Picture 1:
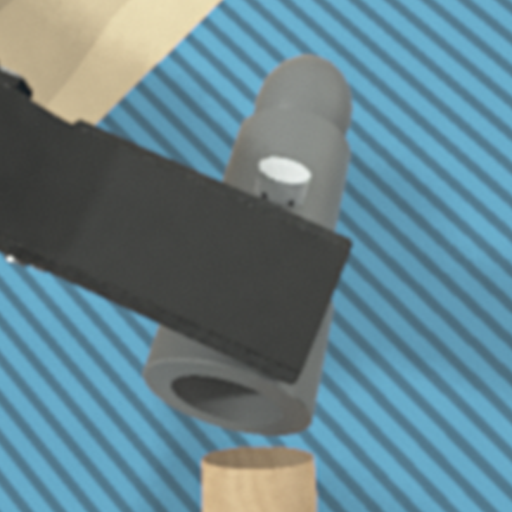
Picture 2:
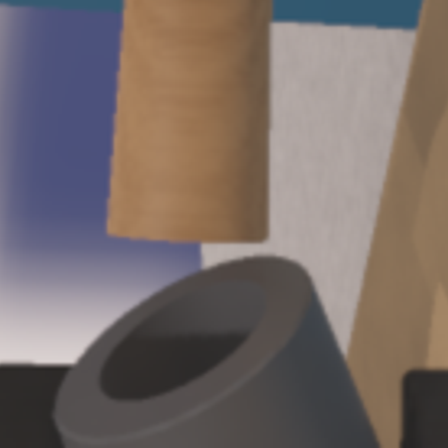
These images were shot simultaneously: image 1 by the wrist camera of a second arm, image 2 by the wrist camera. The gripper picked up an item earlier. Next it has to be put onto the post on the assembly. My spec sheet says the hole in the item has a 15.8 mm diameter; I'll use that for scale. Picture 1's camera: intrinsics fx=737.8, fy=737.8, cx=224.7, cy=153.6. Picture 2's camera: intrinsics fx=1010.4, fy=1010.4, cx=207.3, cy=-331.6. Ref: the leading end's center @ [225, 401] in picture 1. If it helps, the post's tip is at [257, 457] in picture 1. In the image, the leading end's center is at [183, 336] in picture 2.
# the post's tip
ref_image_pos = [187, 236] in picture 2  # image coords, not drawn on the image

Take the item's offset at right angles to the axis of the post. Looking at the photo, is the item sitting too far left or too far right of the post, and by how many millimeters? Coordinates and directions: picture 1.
Too far left, 4 mm
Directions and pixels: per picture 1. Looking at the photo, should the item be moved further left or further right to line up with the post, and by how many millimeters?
Further right, 4 mm
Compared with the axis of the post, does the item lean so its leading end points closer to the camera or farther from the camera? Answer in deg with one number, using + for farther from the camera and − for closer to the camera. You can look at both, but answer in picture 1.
-27
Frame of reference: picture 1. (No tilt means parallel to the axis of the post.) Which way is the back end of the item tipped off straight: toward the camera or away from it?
The back end is tipped away from the camera.
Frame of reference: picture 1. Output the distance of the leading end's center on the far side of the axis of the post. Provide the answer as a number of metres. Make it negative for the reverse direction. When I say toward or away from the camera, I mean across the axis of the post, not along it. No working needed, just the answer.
0.000
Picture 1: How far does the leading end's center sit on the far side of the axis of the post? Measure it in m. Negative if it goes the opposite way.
0.000
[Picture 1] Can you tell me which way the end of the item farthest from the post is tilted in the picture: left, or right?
Right
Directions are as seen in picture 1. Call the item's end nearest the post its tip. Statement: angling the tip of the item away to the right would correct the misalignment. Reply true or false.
true
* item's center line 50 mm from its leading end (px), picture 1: [297, 131]
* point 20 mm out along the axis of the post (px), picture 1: [252, 306]
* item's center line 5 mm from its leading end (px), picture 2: [206, 394]
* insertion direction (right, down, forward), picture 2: [0.04, -0.89, 0.44]
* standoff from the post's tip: 0.007 m
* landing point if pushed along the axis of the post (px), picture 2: [188, 239]
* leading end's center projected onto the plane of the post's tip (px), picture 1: [227, 457]
